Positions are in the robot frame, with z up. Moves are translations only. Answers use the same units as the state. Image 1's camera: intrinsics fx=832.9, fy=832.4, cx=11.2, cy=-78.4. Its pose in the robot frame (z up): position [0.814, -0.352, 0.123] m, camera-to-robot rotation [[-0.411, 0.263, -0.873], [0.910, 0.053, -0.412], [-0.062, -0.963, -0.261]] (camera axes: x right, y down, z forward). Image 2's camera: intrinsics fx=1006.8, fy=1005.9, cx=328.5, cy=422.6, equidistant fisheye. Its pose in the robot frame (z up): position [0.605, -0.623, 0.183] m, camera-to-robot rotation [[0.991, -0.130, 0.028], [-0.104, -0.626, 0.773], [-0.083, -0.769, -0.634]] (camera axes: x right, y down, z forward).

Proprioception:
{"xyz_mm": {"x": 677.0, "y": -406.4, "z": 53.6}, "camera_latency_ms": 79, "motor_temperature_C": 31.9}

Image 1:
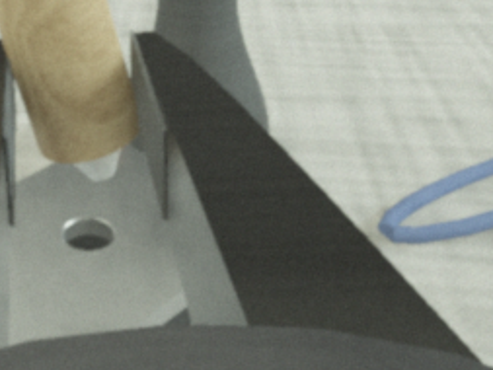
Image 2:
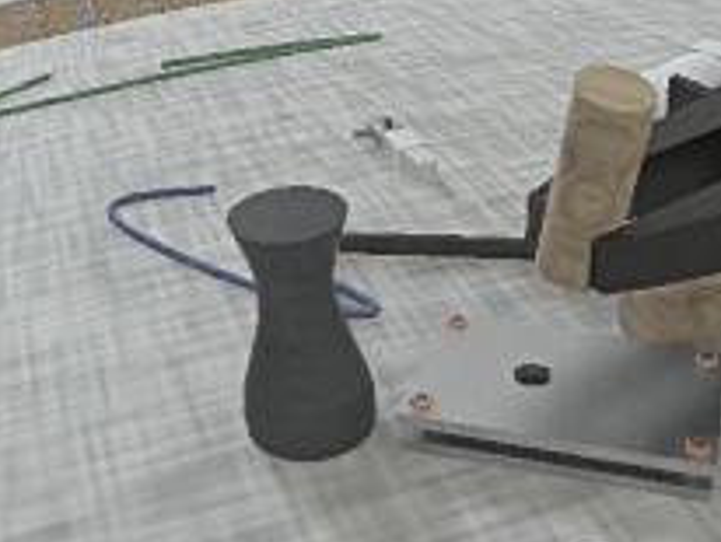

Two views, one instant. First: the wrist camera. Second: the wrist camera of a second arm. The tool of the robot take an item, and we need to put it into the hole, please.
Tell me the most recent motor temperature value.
31.9 C

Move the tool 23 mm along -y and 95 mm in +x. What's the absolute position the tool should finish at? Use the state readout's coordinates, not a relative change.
{"x": 772.0, "y": -429.4, "z": 53.6}
